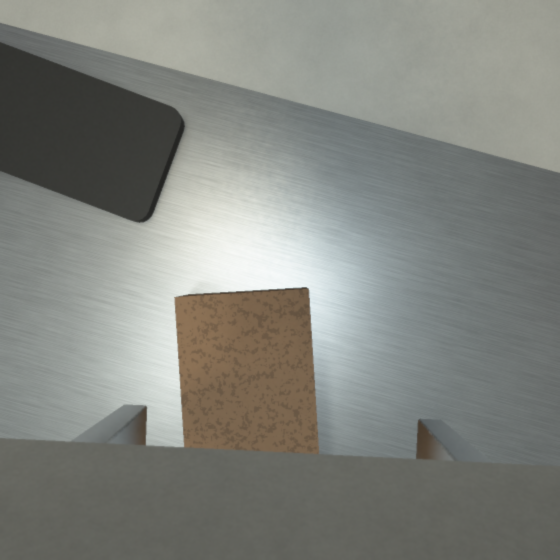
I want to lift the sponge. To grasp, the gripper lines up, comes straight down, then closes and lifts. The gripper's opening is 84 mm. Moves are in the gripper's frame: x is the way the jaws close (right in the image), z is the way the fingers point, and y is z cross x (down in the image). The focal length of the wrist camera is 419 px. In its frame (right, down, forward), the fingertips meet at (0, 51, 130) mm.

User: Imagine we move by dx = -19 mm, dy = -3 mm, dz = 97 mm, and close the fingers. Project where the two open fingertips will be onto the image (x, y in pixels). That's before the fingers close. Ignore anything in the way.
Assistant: (171, 360) and (325, 367)

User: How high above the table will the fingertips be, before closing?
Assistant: 15 mm

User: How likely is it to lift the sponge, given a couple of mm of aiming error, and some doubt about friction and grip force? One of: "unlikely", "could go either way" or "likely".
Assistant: likely
